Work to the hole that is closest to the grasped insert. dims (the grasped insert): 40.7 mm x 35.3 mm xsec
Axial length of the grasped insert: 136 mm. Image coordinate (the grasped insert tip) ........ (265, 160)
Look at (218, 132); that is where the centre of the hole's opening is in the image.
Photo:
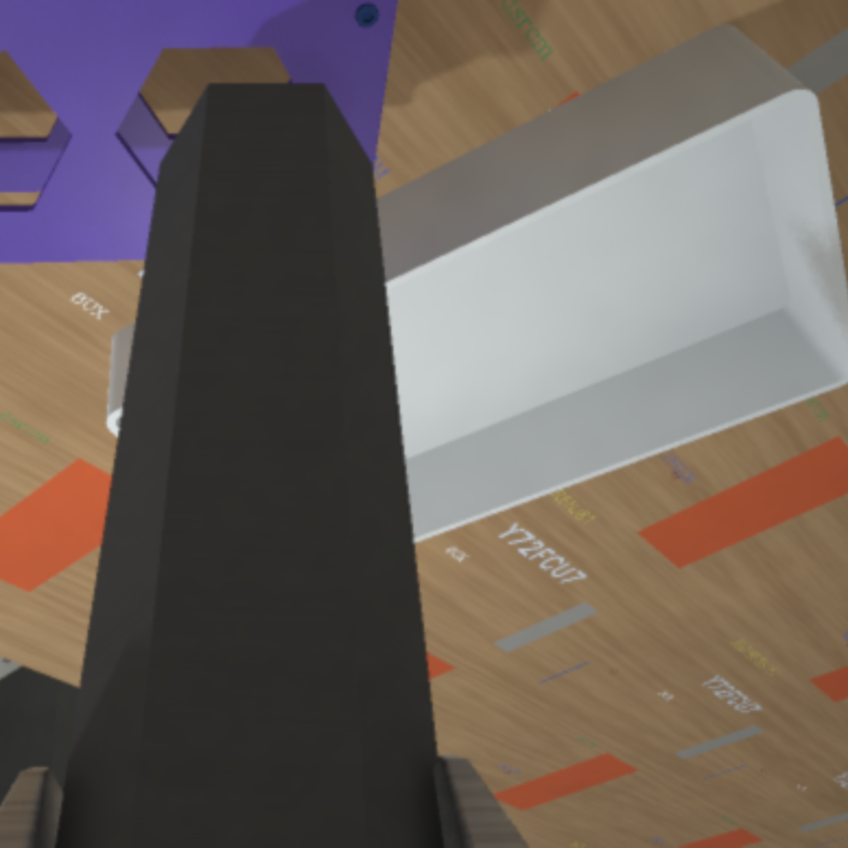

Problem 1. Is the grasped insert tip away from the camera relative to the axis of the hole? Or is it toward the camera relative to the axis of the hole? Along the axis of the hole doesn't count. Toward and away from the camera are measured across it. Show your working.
Tip at (265, 160), hole at (218, 132)
Gap along the axis ≈ 9.4 mm
Pushed straight in, it lands at (261, 135)
Its miss has a component of 8.5 px away from the camera
Scale that way ≈ 4.44 px/mm
Offset = 8.5 / 4.44 = 1.9 mm
=> away
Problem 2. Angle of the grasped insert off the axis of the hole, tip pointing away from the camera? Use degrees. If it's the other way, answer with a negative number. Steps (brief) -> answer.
If it were straight, the grasped insert would be seen about 32° from end-on
It's seen about 37° from end-on
Its back end leans 37 - 32 = 5° away from the camera, so its tip points toward the camera
=> -5
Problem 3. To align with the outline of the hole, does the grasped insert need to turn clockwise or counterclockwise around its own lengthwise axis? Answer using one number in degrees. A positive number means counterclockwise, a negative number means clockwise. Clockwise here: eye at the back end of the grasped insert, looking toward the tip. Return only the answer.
-2
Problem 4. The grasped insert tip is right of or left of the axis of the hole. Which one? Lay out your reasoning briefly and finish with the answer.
Tip at (265, 160), hole at (218, 132)
Gap along the axis ≈ 9.4 mm
Pushed straight in, it lands at (261, 135)
Its miss has a component of 42.8 px right
Scale that way ≈ 5.01 px/mm
Offset = 42.8 / 5.01 = 8.5 mm
=> right
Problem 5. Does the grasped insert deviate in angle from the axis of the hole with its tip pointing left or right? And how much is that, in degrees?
right, 6°
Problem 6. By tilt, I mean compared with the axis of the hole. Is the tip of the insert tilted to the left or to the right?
The tip is tilted to the right.
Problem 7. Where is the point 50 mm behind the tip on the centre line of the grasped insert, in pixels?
(261, 359)
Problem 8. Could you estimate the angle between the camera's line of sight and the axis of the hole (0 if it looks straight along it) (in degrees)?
30°
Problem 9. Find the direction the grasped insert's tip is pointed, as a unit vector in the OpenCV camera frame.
[0.05, -0.74, 0.67]
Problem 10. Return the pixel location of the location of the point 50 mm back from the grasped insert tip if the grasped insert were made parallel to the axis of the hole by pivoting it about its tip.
(294, 335)
